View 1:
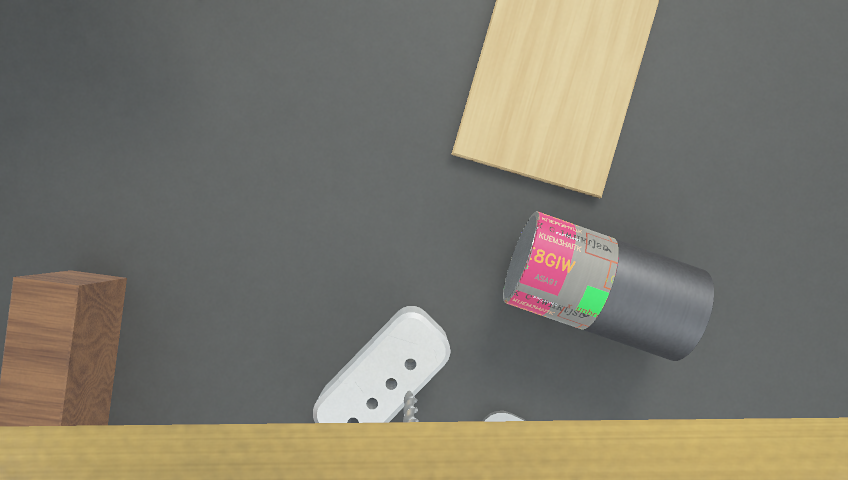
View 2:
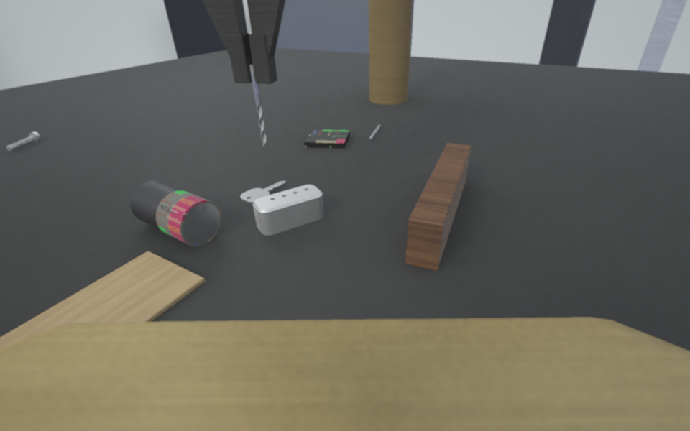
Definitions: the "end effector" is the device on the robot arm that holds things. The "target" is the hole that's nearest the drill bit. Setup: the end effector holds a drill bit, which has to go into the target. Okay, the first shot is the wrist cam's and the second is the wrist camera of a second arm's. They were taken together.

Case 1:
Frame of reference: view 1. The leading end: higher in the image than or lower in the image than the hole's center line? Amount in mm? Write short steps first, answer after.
Leading end at (410, 396), hole at (410, 364)
Gap along the axis ≈ 42.0 mm
Pushed straight in, it lands at (410, 364)
Its miss has a component of 0.0 px toward the bottom of the picture
Scale that way ≈ 3.0 px/mm
Offset = 0.0 / 3.0 = 0.0 mm
So: 0.0 mm
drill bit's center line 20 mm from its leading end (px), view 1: (410, 418)
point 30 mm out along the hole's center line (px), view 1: (410, 385)
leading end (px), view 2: (264, 144)
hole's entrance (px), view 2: (272, 199)
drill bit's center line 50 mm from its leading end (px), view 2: (252, 66)
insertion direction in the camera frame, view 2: [0.03, 0.85, 0.52]
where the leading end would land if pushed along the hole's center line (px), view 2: (272, 199)
